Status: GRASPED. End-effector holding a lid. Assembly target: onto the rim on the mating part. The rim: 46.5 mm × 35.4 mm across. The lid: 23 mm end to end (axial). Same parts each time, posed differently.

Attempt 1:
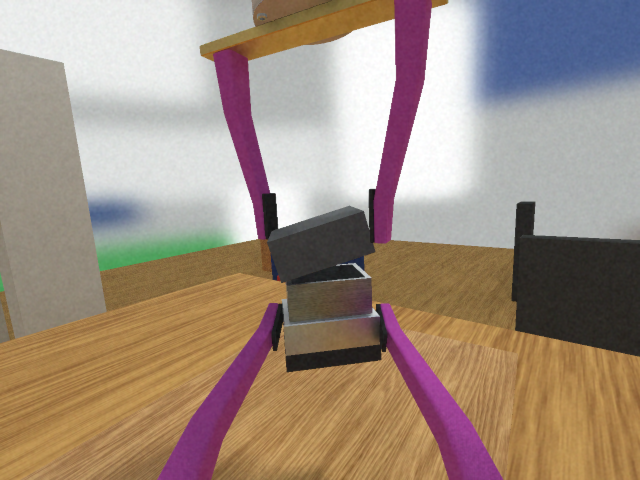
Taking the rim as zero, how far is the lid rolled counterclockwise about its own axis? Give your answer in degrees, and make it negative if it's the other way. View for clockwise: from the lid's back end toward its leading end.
-3

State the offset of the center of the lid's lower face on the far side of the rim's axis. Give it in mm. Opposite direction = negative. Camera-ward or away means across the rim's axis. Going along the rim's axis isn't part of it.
-3.1

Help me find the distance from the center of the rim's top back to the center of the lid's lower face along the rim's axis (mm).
9.5

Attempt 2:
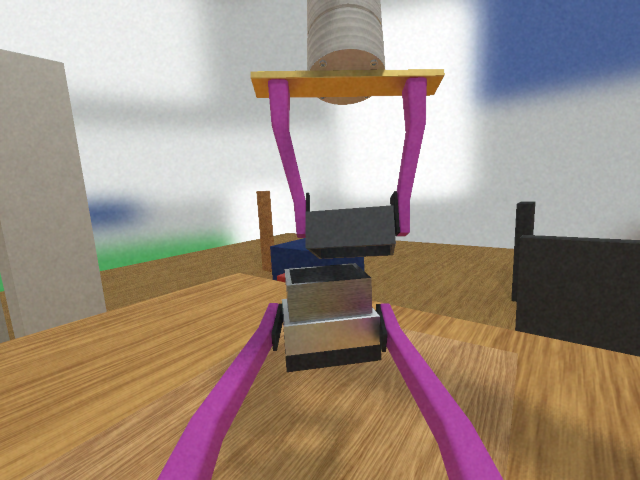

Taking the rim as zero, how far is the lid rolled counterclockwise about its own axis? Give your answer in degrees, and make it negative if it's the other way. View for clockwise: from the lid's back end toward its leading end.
-18

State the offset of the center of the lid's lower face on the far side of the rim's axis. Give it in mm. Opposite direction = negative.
14.0

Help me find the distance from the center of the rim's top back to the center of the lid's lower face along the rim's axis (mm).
9.0

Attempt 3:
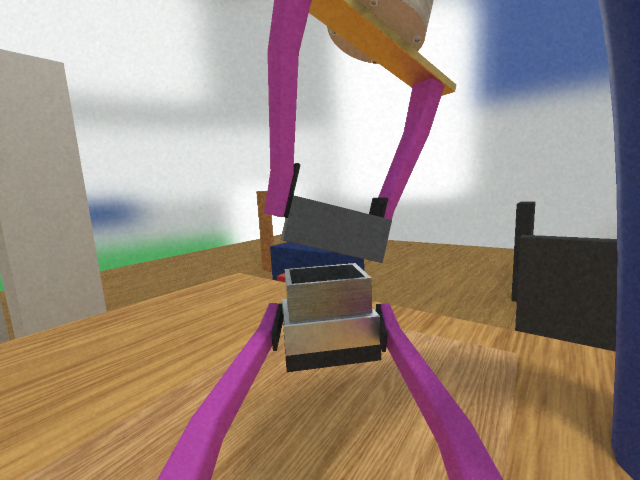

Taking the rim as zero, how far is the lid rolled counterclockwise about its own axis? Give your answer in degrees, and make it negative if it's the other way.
0

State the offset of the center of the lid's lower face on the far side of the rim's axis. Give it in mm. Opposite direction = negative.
-9.6

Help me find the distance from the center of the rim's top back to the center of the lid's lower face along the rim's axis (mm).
15.7

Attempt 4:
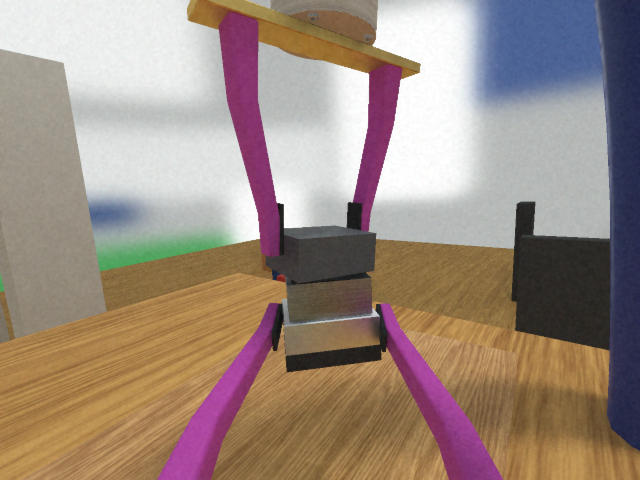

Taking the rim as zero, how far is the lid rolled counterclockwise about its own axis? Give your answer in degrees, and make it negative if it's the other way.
25

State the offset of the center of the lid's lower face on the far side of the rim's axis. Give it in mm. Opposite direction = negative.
1.4

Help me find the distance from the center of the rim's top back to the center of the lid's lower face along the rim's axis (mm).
2.6

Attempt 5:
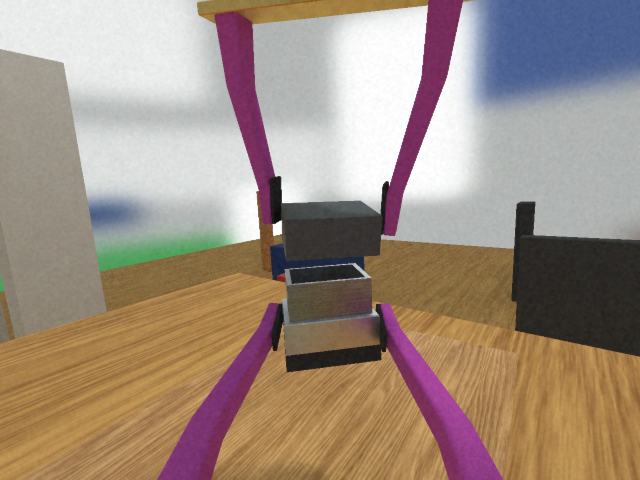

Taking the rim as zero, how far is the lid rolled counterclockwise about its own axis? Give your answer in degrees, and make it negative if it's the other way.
1

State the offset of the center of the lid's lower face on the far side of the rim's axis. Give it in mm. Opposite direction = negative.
3.3

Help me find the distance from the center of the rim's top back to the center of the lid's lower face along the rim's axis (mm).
15.7

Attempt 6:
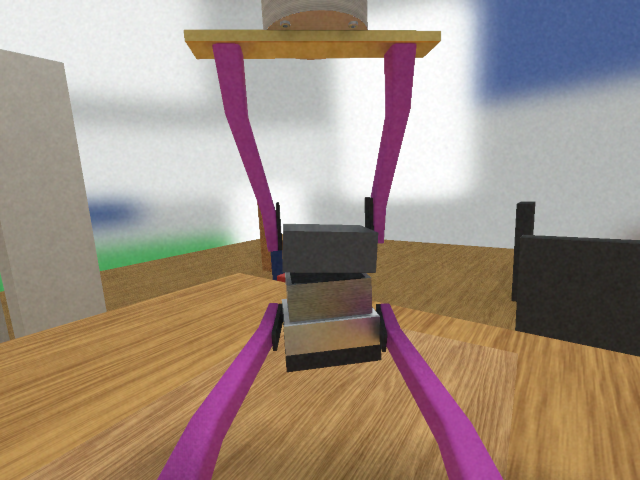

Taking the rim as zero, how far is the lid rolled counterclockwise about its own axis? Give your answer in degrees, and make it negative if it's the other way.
-1

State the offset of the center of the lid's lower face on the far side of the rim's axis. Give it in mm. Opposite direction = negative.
4.4

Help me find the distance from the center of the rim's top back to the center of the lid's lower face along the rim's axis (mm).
4.1

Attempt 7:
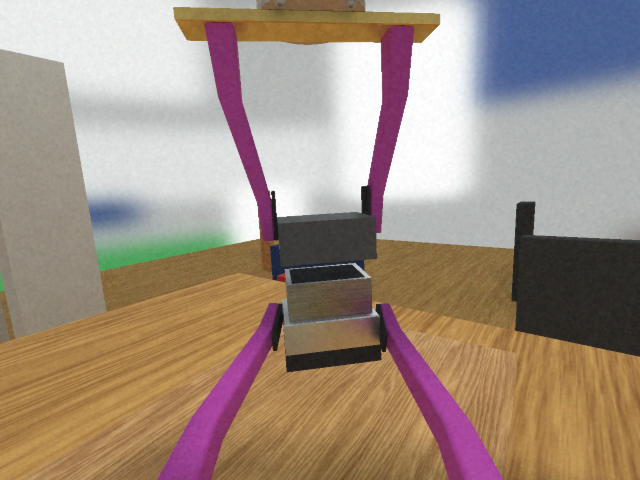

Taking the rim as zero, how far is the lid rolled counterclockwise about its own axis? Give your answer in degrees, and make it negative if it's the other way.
0

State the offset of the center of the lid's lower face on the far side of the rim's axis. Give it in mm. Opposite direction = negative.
0.0

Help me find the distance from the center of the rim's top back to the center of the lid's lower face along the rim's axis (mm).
11.0

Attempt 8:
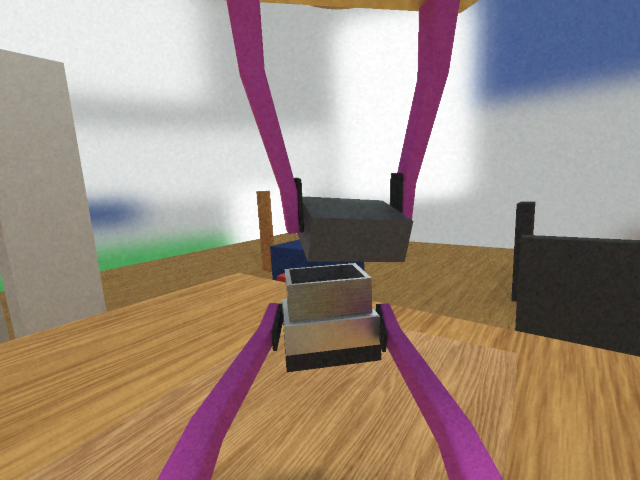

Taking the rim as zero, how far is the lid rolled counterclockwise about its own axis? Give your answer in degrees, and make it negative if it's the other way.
4

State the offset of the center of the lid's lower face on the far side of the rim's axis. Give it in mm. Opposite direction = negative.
-7.3

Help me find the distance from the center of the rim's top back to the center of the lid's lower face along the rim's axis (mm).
17.0
